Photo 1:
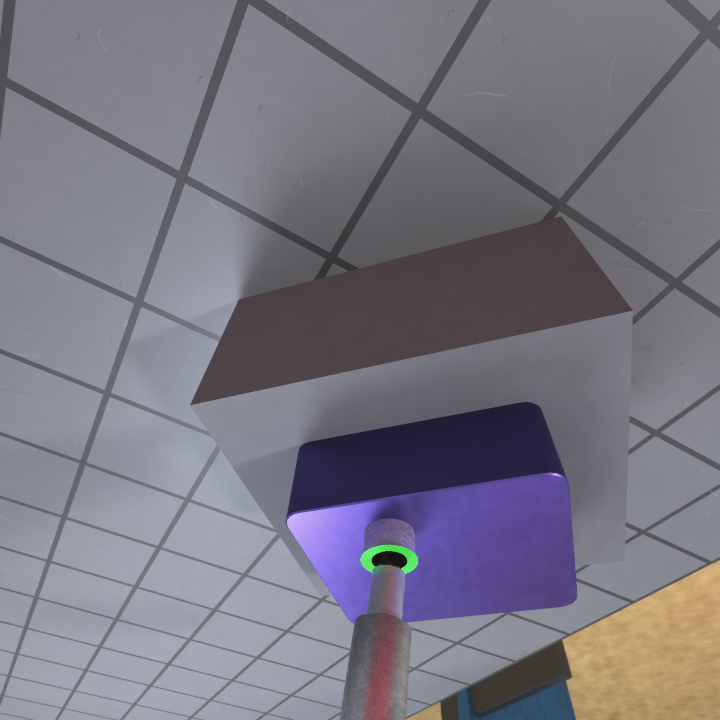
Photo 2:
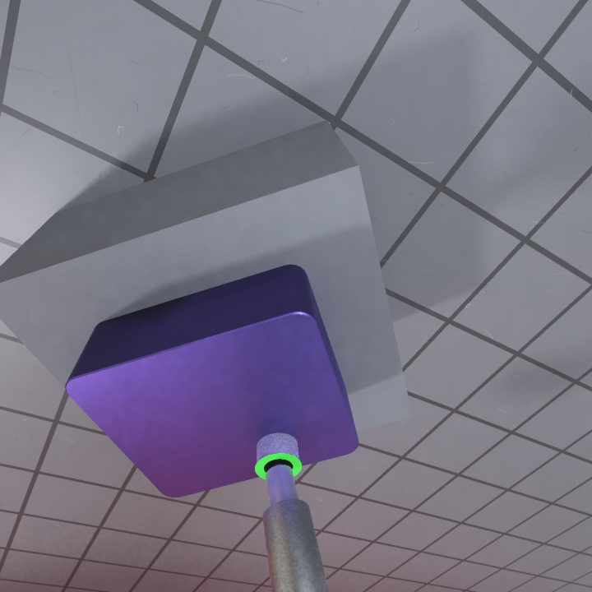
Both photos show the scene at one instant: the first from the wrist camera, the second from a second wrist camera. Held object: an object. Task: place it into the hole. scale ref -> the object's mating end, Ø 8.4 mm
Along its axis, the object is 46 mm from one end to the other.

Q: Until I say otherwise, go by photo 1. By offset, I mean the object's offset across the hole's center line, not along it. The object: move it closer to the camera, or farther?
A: Closer
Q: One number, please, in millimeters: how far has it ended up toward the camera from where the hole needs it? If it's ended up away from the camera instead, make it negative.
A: -1.0 mm
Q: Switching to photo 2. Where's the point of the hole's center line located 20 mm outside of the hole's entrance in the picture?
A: (281, 534)
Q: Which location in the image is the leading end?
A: (278, 470)
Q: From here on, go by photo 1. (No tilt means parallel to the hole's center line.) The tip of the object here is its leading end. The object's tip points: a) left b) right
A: b
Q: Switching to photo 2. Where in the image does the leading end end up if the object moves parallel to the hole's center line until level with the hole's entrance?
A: (278, 465)
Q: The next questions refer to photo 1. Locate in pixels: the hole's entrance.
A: (389, 560)
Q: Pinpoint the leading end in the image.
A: (389, 568)
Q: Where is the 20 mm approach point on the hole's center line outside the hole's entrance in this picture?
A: (389, 644)
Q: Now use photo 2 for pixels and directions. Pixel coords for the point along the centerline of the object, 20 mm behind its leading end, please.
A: (290, 535)
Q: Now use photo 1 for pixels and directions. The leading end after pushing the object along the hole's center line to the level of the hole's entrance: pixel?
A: (389, 563)
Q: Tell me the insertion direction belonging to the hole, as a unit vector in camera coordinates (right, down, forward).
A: [0.04, -0.61, 0.79]
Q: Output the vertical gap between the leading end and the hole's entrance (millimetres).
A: 1.5
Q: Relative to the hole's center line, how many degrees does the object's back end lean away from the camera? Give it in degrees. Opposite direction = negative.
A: +3
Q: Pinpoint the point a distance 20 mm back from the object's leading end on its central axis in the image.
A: (379, 654)
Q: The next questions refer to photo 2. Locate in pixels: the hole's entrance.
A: (278, 467)
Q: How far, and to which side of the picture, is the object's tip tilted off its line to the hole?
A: 6° to the left
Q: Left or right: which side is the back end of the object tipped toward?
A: Right
